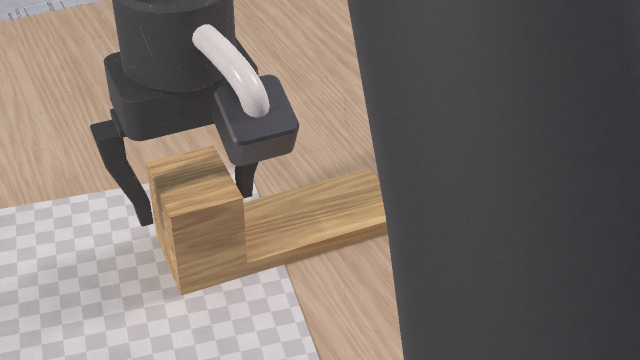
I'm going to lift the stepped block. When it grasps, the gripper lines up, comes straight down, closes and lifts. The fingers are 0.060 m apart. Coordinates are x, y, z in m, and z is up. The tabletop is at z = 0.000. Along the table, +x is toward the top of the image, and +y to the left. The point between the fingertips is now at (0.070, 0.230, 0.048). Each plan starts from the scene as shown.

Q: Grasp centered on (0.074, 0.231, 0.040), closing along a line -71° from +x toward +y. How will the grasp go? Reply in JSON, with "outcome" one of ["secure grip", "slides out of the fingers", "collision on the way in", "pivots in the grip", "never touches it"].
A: {"outcome": "secure grip"}

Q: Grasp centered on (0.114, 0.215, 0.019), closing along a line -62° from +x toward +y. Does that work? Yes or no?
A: No

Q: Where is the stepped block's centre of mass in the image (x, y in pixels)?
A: (235, 219)
